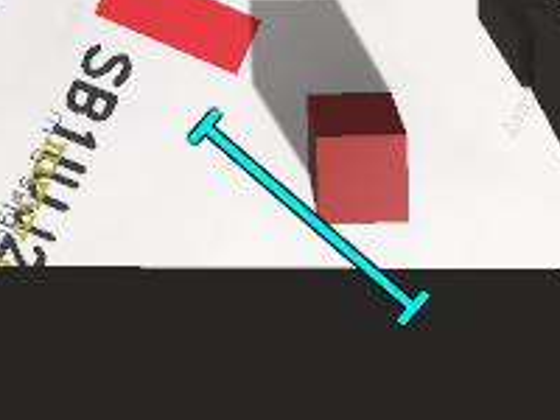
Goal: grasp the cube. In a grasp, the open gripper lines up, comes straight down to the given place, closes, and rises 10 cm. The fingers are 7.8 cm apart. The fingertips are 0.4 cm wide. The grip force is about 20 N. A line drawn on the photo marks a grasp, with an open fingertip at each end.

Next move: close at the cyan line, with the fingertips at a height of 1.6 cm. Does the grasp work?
No
